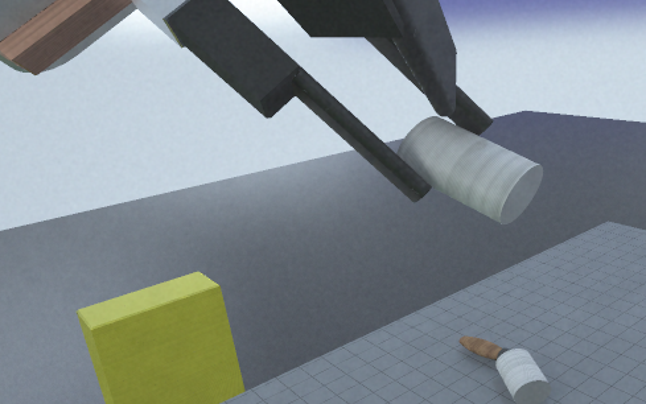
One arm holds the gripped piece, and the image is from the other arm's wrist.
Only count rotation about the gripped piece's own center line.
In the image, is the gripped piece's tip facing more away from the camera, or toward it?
Toward
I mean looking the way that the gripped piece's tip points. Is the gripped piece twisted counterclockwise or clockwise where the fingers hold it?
Counterclockwise
